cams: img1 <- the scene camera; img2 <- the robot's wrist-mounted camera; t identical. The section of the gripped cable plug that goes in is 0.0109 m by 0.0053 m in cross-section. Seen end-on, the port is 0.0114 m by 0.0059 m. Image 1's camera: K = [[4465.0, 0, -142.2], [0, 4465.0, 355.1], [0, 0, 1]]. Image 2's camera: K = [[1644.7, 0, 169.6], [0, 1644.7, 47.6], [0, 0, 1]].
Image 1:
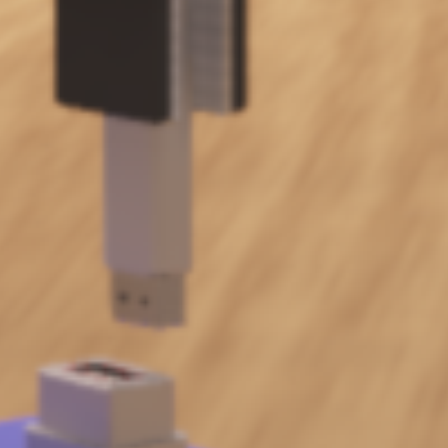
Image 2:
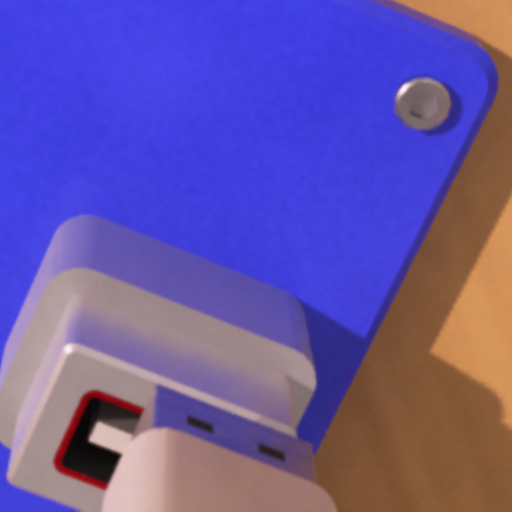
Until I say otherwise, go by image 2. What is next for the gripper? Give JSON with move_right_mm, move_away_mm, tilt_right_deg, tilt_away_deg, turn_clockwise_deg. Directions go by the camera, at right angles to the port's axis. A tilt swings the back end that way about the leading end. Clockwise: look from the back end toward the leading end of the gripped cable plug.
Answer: {"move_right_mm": -4.5, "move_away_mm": 4.6, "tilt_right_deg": 1, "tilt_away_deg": 2, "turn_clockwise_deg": 1}

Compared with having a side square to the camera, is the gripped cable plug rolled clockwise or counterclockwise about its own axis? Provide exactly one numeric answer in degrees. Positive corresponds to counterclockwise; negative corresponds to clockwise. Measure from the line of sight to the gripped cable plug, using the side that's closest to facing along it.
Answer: -24
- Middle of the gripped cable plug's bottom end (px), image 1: x=148, y=322
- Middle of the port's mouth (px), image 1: x=105, y=372
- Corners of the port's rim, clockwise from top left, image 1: x=64, y=368, x=97, y=362, x=146, y=375, x=113, y=381
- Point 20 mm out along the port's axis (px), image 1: x=104, y=232
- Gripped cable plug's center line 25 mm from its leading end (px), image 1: x=147, y=147
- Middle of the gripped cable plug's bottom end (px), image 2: x=218, y=446
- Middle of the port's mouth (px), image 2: x=151, y=459
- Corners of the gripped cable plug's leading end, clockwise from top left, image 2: x=156, y=381, x=313, y=442, x=280, y=511, x=124, y=451
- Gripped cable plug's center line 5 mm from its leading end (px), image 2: x=219, y=485
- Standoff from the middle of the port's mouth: 6.7 mm
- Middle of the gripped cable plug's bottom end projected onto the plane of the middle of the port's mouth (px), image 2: x=216, y=397
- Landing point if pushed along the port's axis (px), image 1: x=149, y=368
